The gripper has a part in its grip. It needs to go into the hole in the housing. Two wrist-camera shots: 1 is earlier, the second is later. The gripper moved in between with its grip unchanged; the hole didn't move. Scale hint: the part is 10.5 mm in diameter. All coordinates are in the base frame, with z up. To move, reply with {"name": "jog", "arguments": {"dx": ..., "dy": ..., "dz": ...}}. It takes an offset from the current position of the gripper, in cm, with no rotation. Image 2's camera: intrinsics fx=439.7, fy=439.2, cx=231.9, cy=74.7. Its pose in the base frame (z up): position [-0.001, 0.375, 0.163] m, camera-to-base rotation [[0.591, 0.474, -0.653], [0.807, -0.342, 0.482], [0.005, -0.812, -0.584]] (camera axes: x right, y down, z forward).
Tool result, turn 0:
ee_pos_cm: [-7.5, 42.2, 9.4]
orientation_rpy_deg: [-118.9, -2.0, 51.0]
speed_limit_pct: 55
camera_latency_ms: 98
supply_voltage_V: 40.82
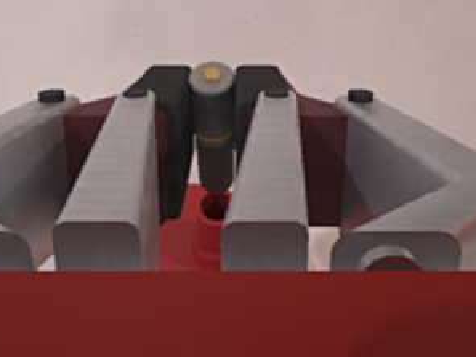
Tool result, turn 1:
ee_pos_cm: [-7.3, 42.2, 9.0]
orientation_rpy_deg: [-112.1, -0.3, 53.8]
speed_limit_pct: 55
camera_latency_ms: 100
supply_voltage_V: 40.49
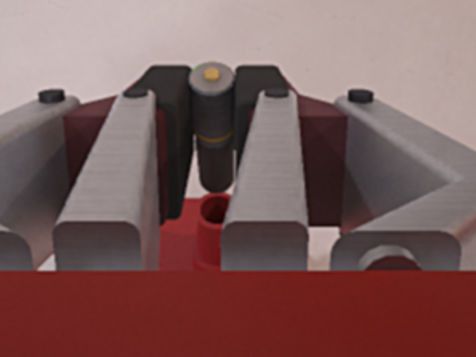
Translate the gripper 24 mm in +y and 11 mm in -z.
{"name": "jog", "arguments": {"dx": 0.0, "dy": 2.4, "dz": -1.1}}

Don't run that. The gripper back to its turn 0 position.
{"name": "jog", "arguments": {"dx": -0.2, "dy": 0.0, "dz": 0.4}}

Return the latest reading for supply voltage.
40.49 V

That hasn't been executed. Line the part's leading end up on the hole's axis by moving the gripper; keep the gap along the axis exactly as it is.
{"name": "jog", "arguments": {"dx": 0.0, "dy": 0.0, "dz": 0.0}}
